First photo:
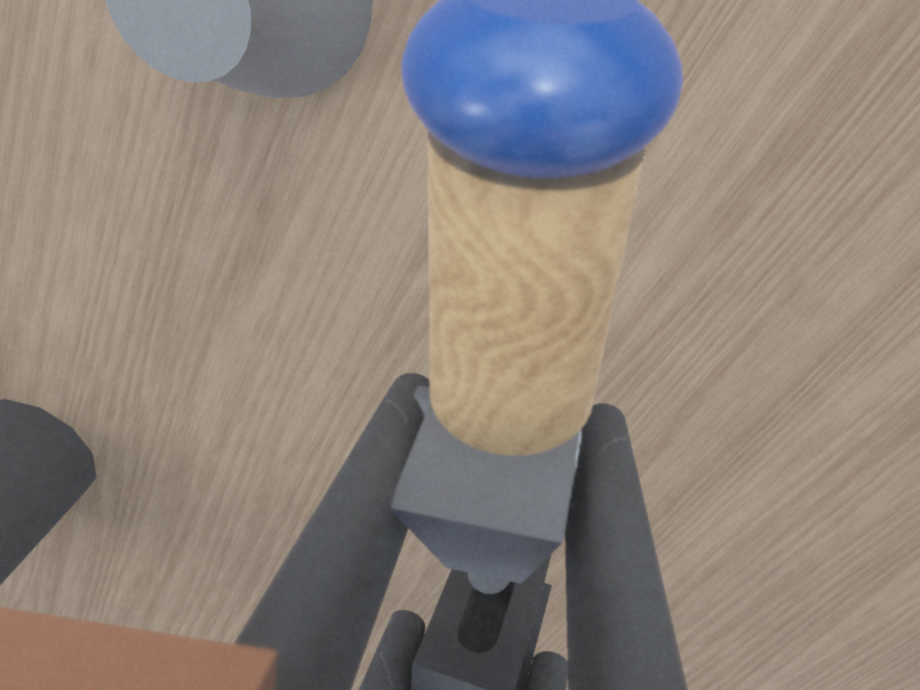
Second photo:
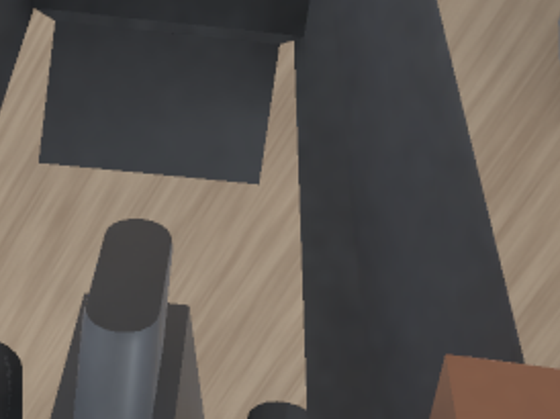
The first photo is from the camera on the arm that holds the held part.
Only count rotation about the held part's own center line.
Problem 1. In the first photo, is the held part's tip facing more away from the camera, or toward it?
away
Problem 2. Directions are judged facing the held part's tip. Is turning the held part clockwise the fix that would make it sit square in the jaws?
yes
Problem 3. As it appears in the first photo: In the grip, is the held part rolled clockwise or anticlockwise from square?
clockwise
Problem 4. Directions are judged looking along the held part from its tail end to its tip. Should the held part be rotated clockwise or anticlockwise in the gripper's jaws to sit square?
anticlockwise
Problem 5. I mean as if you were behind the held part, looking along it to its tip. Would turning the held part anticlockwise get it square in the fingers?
yes
